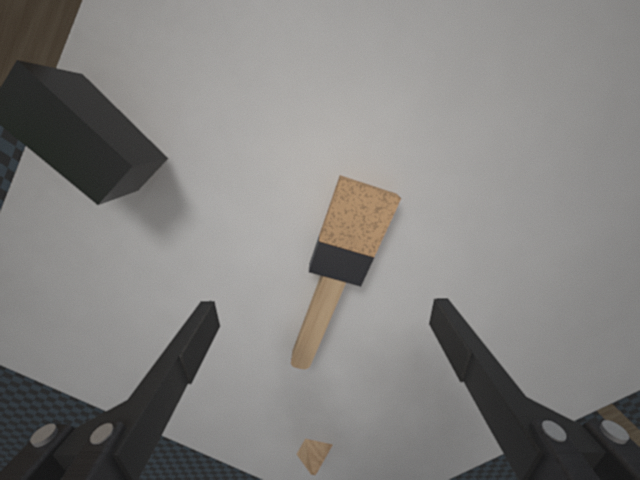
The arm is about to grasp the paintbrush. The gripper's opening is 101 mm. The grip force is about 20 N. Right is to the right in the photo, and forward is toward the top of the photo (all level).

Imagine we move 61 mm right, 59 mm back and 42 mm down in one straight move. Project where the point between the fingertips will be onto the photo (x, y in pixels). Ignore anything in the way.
(407, 338)

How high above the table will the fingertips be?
34 mm

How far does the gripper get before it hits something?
All the way

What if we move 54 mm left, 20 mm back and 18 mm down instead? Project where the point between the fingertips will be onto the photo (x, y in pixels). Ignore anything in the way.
(229, 318)

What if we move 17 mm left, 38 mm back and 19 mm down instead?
(295, 342)

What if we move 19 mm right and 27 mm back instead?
(360, 354)
